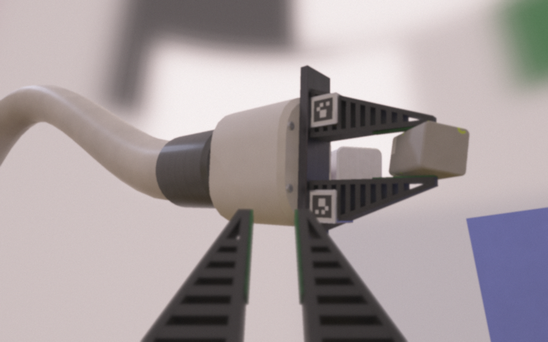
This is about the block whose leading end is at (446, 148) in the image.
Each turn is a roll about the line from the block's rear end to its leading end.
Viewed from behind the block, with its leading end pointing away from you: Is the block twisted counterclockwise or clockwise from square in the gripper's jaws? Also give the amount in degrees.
9° counterclockwise
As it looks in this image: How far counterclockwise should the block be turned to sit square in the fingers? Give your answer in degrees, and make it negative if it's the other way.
9
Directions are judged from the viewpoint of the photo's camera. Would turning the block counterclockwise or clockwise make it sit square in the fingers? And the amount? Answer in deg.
9° counterclockwise
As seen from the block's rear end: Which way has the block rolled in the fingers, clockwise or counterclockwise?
counterclockwise
